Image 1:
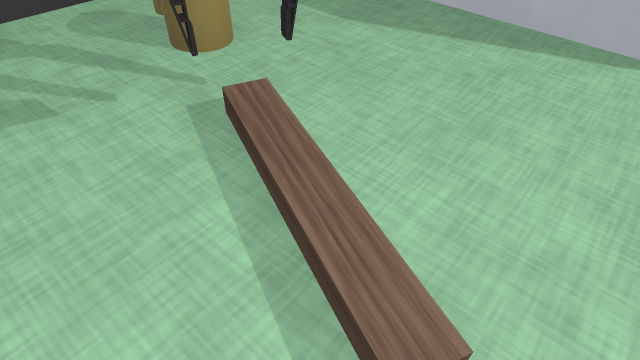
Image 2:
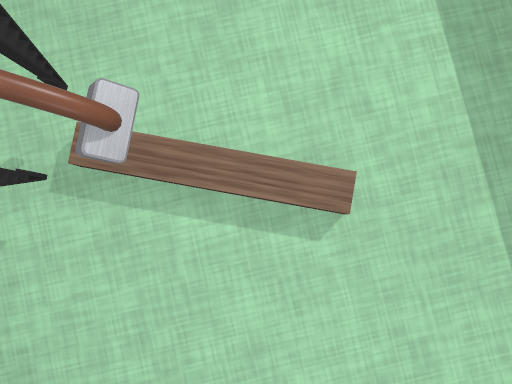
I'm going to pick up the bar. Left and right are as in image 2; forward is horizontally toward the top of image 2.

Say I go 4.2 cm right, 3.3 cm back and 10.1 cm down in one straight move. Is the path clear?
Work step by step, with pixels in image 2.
Path of the gripper's tip: (50, 131) to (132, 179)
Height above the table: 5.9 cm to -4.1 cm
After 6.7 cm, a finger hits the table at (101, 200).
Answer: No.
